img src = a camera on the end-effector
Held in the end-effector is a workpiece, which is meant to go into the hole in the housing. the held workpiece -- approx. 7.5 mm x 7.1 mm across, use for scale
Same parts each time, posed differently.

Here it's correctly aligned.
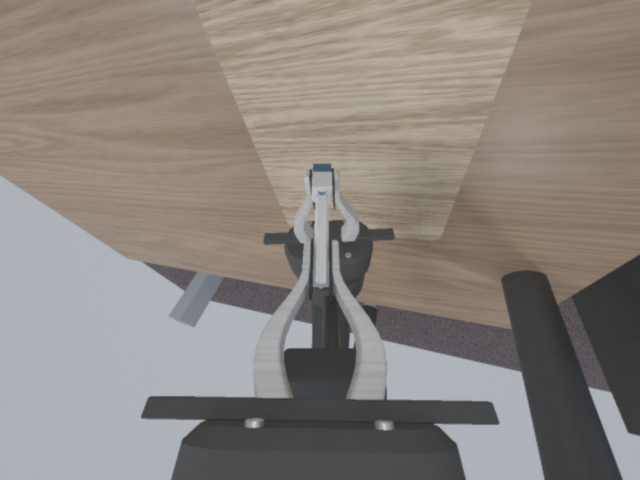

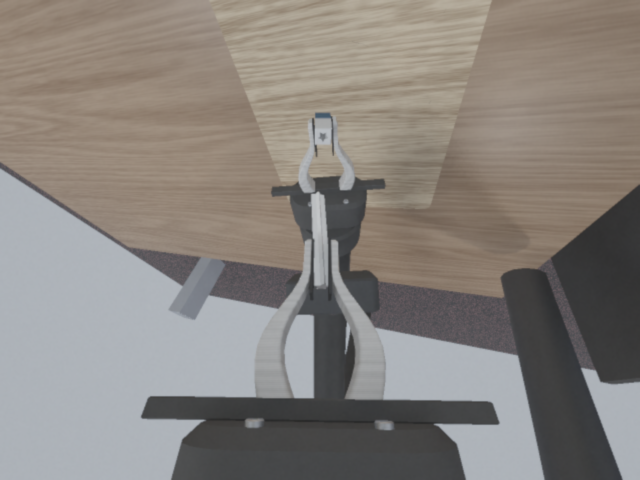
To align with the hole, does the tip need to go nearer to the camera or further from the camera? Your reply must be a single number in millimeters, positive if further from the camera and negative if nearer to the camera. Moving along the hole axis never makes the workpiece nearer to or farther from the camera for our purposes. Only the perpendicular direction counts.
-2

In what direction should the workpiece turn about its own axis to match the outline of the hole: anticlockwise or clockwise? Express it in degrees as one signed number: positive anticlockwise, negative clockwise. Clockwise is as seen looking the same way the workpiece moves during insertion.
-24

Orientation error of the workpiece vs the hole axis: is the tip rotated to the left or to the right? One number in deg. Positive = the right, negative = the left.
-2

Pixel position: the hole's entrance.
(323, 137)

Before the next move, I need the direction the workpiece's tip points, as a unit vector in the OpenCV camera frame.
[-0.05, -0.85, 0.52]

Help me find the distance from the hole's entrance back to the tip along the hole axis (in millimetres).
57 mm

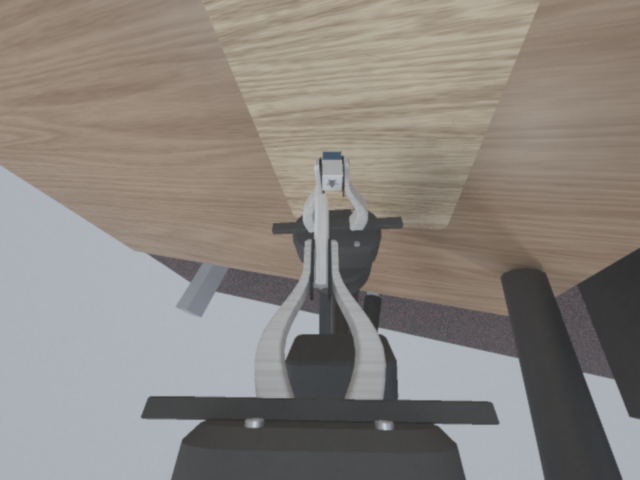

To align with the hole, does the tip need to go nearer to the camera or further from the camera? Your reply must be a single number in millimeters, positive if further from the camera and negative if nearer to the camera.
-2

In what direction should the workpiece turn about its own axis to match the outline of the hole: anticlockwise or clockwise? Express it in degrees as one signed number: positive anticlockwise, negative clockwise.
1

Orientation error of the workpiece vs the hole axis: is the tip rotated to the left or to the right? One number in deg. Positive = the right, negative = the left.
0

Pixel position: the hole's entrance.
(332, 183)

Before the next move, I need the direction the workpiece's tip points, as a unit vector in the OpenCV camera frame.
[0.01, -0.84, 0.54]

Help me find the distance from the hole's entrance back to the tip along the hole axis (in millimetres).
8 mm

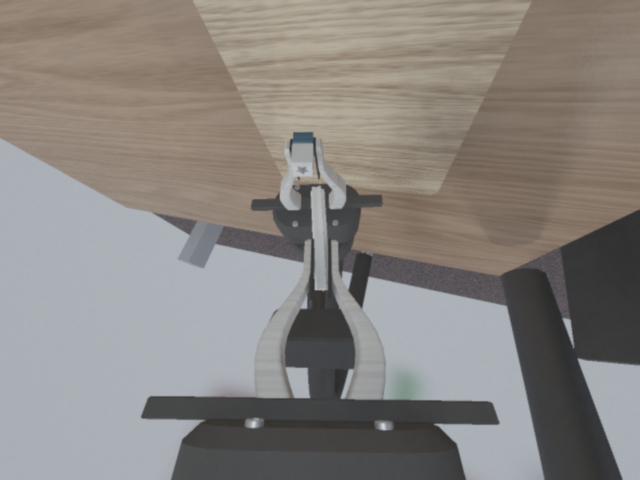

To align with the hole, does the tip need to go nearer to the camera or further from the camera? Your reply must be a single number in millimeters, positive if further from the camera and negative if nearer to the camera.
-1

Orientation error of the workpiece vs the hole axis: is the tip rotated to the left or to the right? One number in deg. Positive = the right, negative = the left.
-4

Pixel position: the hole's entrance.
(302, 170)

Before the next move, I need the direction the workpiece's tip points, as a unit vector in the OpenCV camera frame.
[-0.05, -0.94, 0.35]

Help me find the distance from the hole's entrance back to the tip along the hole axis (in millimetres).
12 mm

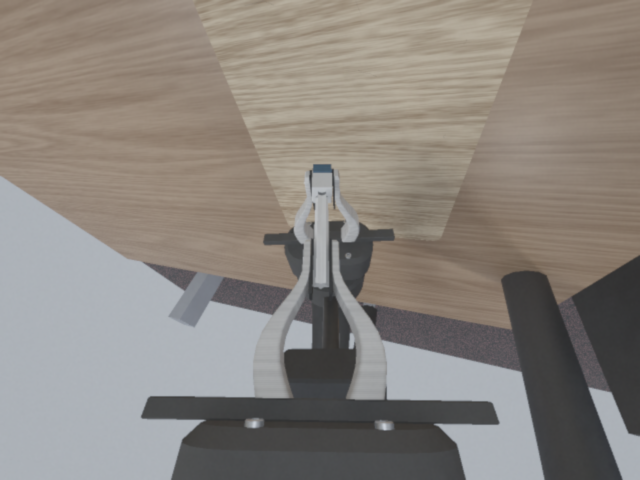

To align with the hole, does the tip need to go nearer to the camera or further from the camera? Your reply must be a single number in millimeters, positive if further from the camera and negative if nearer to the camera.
0

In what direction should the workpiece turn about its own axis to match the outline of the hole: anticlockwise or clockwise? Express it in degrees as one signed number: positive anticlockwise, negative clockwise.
0

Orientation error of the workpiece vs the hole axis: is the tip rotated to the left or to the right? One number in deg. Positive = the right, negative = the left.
0

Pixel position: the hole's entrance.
(321, 195)

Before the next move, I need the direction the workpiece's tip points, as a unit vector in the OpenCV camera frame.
[0.01, -0.82, 0.57]

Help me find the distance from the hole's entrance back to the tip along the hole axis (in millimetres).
2 mm

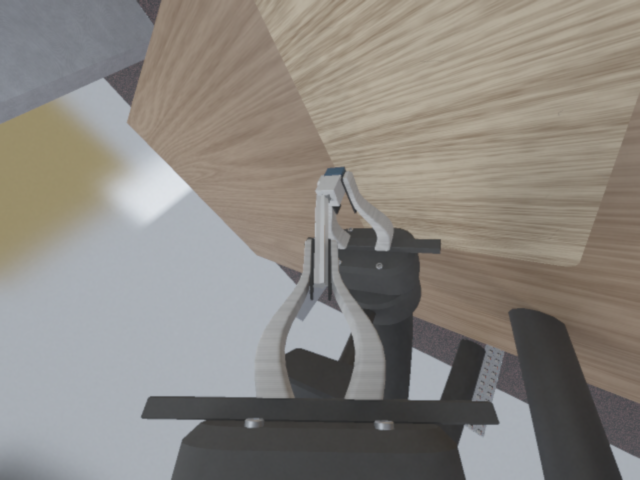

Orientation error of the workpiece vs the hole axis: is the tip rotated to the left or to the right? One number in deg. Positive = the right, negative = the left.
-18

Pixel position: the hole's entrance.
(327, 198)

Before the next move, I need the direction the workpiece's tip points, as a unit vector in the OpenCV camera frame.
[0.01, -0.82, 0.57]

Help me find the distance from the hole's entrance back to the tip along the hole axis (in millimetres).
1 mm

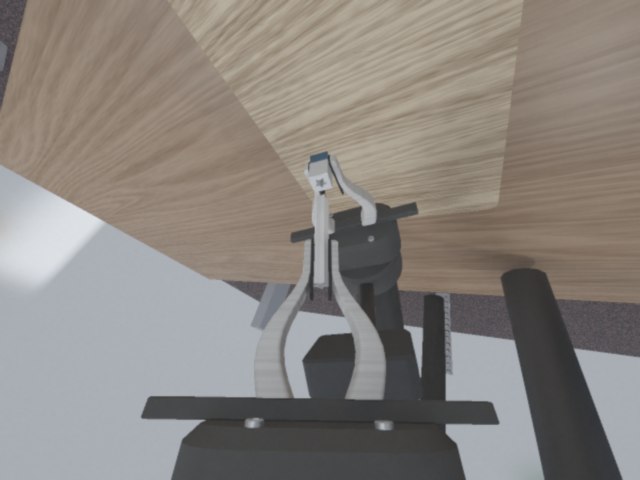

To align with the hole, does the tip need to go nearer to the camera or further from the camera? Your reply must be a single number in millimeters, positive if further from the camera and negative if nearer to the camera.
-1

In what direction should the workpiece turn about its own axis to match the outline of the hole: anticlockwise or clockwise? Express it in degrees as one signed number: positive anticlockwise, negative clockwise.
7

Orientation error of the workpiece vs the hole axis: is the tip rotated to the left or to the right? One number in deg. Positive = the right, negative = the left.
0

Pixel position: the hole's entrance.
(321, 183)

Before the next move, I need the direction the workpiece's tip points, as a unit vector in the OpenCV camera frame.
[0.01, -0.82, 0.57]

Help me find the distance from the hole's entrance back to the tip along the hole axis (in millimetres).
12 mm

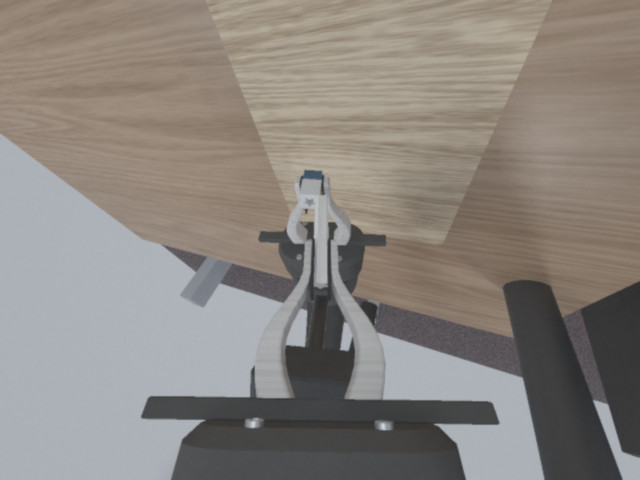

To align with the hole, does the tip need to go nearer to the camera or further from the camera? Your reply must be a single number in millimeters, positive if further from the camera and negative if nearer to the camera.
6

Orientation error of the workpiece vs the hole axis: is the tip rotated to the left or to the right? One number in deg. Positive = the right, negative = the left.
-4

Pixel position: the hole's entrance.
(309, 202)

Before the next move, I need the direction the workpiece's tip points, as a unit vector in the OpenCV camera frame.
[0.01, -0.82, 0.57]

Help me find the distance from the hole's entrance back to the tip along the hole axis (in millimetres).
0 mm
